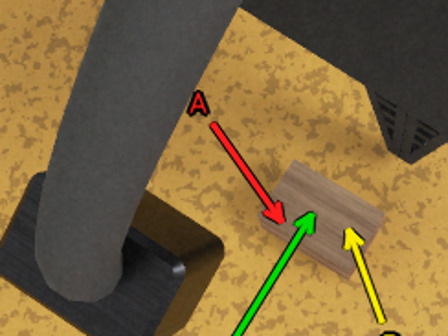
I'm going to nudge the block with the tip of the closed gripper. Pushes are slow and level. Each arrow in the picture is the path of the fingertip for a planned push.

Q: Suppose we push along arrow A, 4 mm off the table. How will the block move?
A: It slides, and turns counterclockwise by about 10° (seen from above).

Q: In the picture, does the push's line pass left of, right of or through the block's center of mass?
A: Left of it

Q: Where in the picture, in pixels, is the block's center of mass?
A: [321, 220]
